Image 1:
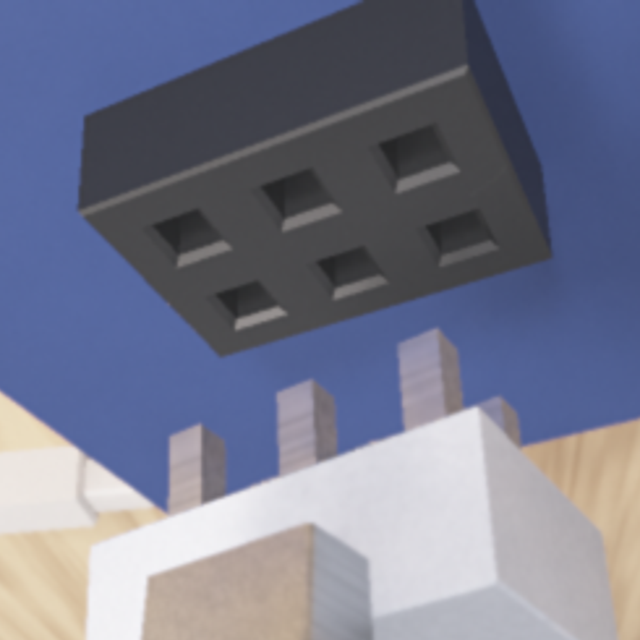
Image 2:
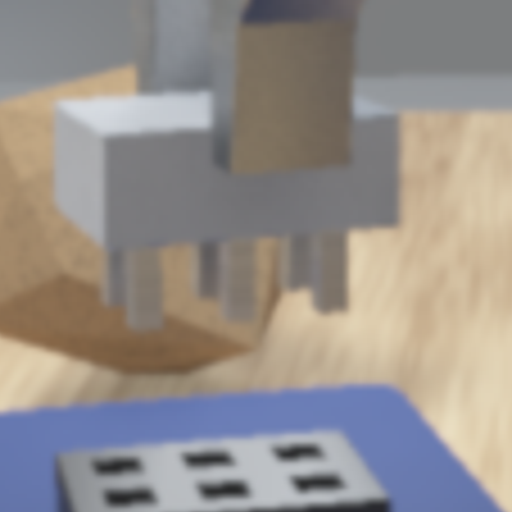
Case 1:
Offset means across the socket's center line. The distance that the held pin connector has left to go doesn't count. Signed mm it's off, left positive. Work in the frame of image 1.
-1.3 mm
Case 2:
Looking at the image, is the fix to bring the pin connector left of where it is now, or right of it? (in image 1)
The fix is to bring it left.
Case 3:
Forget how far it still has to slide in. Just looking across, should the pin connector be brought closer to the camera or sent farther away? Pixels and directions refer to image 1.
farther away
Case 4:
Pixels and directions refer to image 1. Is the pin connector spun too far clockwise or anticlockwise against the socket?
anticlockwise
